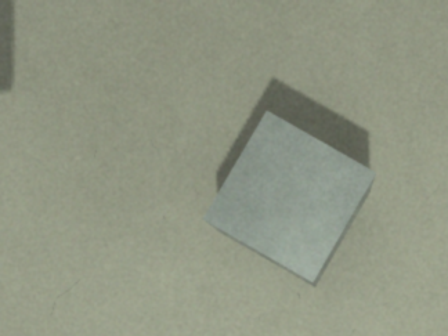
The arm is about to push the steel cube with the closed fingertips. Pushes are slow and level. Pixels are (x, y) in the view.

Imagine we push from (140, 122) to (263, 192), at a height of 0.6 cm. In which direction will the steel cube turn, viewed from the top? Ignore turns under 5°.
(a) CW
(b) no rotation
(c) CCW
b
